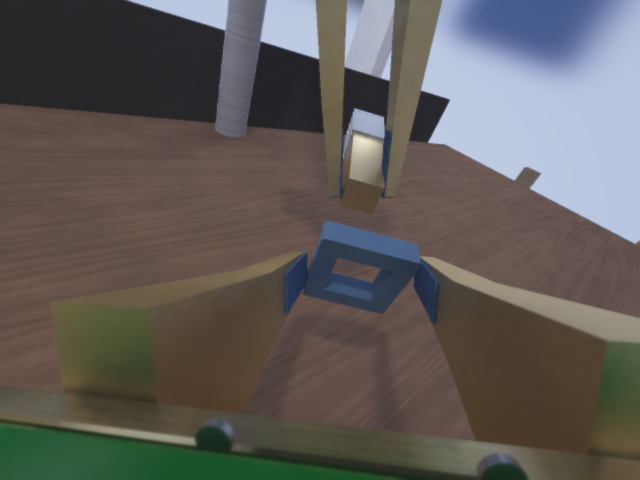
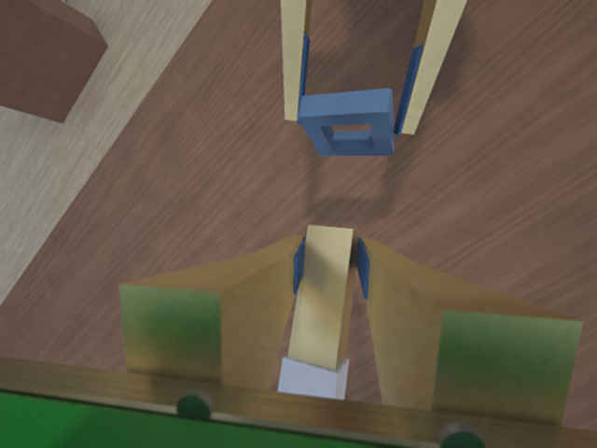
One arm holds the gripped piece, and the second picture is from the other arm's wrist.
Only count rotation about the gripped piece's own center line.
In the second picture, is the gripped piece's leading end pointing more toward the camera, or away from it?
toward

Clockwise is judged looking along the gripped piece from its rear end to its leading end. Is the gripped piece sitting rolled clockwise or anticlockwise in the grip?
clockwise
